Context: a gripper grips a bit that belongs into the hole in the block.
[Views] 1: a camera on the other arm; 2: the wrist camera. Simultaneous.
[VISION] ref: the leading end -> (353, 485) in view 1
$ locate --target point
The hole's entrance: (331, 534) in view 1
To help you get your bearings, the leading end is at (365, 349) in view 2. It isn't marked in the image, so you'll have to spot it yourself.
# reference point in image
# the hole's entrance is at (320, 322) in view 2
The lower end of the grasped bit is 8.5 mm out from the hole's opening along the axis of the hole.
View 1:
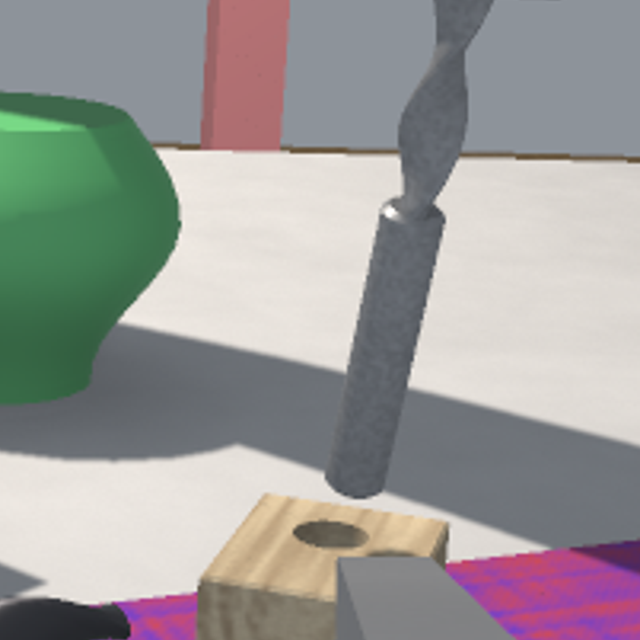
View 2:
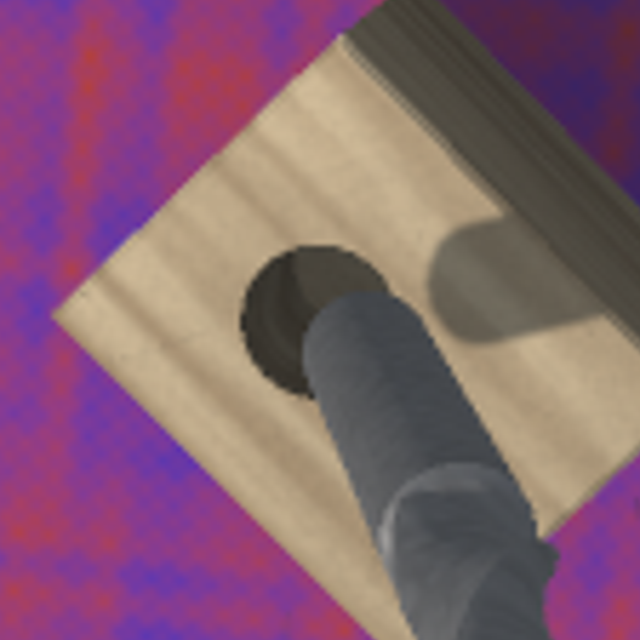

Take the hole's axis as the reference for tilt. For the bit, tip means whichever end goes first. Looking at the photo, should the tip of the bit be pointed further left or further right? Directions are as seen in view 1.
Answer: It should be pointed further right.
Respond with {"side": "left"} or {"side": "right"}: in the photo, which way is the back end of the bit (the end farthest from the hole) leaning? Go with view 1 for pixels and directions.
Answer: {"side": "right"}
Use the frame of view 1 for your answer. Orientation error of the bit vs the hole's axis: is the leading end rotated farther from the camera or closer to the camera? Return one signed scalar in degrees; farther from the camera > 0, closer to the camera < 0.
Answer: 13
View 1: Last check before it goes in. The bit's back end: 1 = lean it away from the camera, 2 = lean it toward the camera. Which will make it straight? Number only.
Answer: 1
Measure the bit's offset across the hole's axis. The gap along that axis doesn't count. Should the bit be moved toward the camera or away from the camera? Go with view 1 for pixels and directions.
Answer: away from the camera
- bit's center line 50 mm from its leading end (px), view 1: (430, 137)
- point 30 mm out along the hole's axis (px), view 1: (348, 320)
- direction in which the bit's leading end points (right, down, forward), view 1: [-0.14, 0.87, 0.47]
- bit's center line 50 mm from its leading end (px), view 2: (490, 602)
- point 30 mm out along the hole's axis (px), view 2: (242, 430)
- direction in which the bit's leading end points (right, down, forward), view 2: [-0.24, -0.21, 0.95]
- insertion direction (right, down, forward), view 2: [0.01, -0.18, 0.98]
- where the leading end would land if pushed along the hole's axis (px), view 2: (382, 322)
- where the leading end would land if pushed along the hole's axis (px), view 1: (348, 545)
